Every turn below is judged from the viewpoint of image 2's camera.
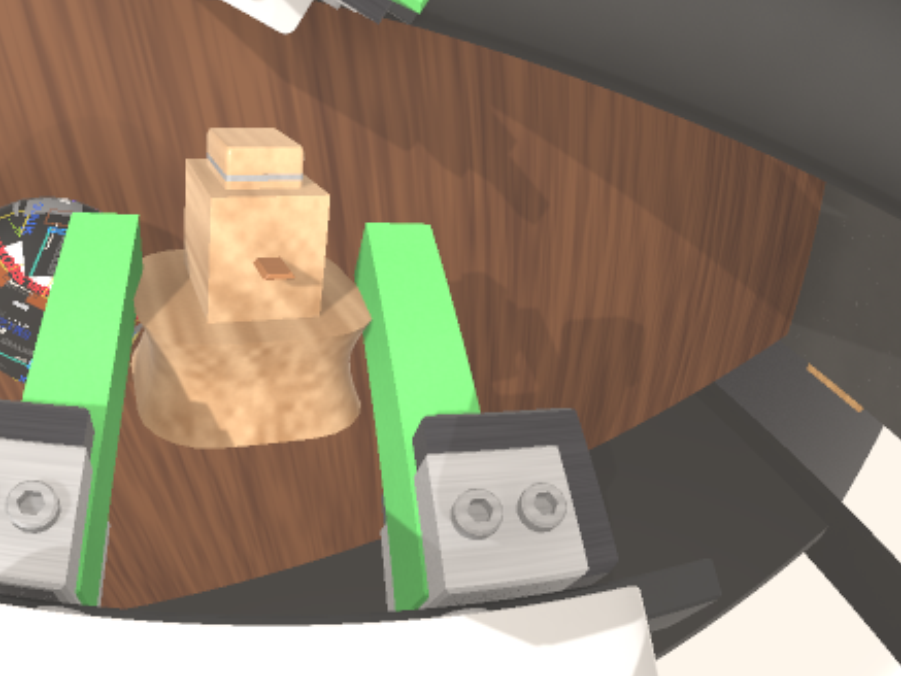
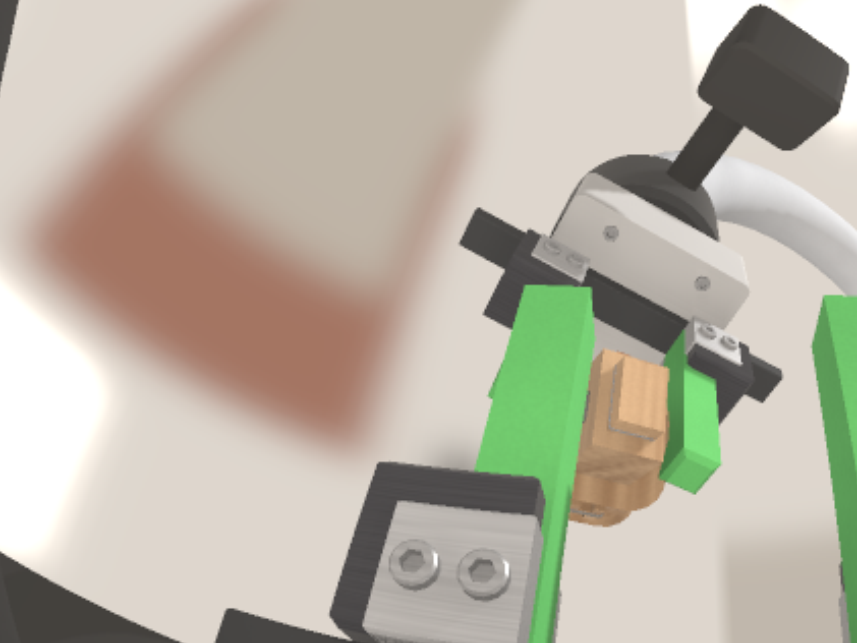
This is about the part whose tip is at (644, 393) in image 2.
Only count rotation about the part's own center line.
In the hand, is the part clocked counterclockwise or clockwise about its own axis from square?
Counterclockwise
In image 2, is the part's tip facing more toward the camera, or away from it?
Toward
